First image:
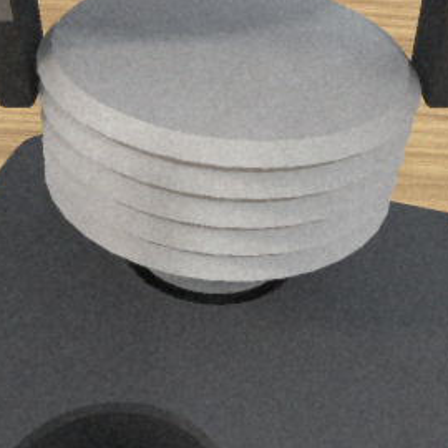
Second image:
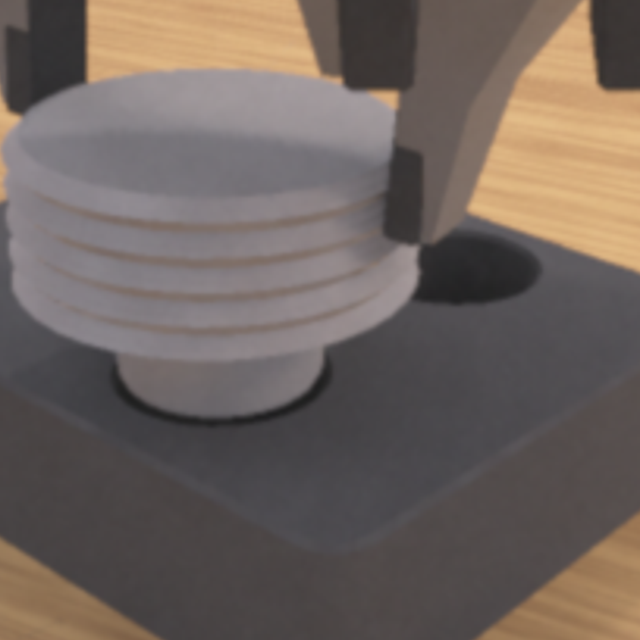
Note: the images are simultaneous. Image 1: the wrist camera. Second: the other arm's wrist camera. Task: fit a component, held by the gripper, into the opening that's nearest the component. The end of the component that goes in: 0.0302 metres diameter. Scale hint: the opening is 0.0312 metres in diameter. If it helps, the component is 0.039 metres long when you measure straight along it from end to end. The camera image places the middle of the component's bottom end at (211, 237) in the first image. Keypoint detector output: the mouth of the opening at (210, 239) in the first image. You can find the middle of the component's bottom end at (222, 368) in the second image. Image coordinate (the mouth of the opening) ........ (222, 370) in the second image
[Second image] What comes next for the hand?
It's lined up and straight, so slide it straight in.
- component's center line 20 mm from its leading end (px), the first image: (221, 147)
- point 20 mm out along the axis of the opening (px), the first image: (220, 149)
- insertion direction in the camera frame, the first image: [-0.09, 0.78, 0.62]
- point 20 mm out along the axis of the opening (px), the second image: (219, 250)
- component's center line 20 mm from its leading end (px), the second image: (219, 247)
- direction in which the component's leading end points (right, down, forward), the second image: [-0.05, 0.90, 0.44]
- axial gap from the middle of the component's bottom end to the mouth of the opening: 0 mm
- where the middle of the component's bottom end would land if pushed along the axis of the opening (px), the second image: (222, 370)
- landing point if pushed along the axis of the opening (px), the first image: (211, 239)
